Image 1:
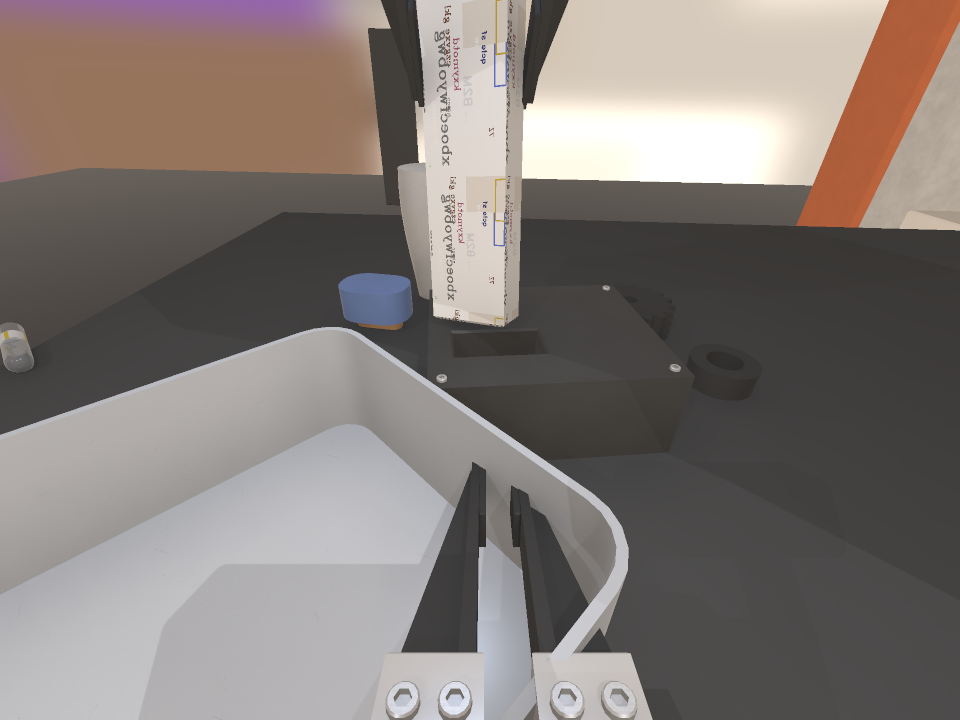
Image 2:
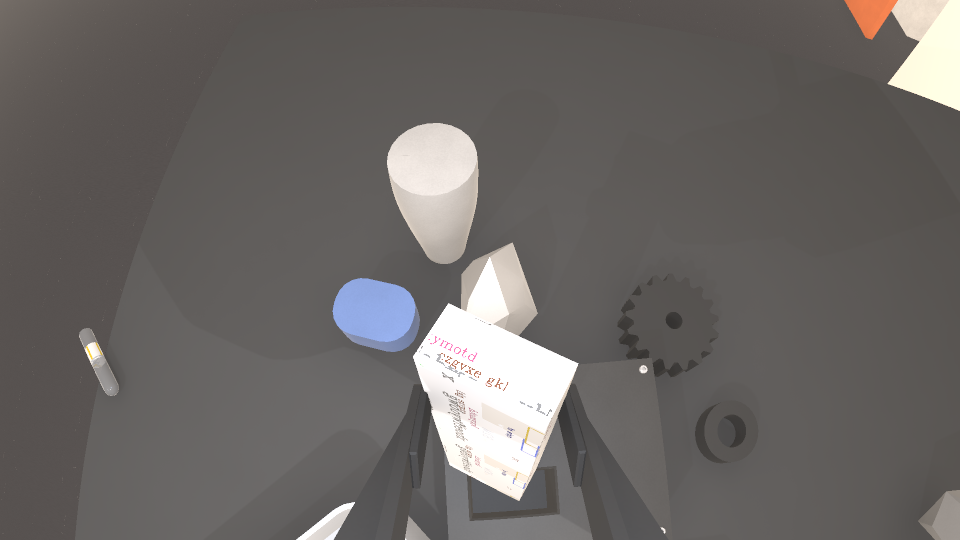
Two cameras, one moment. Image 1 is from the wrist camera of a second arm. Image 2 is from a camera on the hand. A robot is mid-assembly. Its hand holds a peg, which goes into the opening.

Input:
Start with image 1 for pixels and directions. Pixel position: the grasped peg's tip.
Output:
(476, 318)
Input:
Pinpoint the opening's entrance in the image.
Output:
(498, 341)
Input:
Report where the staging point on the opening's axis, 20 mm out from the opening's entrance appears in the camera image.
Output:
(499, 299)
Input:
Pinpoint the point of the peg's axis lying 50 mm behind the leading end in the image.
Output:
(474, 200)
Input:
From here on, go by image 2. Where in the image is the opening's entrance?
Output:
(513, 493)
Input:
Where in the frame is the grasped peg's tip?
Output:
(492, 468)
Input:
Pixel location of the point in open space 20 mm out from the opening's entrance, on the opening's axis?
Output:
(516, 495)
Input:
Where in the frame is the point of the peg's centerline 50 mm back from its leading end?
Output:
(493, 439)
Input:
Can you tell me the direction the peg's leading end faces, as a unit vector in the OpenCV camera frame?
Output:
[0.02, 0.56, 0.83]
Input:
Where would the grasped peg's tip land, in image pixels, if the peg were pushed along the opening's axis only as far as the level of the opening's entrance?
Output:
(492, 468)
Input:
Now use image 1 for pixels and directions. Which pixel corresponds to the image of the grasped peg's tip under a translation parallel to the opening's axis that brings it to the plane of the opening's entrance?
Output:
(475, 328)
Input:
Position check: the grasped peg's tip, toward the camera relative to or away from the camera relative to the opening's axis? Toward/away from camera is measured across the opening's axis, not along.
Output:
Away
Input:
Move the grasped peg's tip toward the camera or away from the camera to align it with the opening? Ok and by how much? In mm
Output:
Toward, 11 mm
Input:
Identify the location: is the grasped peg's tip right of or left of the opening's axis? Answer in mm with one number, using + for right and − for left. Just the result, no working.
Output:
-10
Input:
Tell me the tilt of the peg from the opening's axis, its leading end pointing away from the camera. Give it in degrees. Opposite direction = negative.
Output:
-11
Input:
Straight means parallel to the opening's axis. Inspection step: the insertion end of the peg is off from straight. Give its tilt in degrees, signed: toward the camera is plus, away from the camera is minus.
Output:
11°
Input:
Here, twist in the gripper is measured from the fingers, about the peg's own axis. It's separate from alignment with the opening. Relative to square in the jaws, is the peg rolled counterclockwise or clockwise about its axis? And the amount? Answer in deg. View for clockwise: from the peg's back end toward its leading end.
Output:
Clockwise, 29°
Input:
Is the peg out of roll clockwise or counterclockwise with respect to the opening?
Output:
Clockwise
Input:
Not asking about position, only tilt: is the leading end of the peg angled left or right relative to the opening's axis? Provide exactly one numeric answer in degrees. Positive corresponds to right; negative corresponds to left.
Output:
1
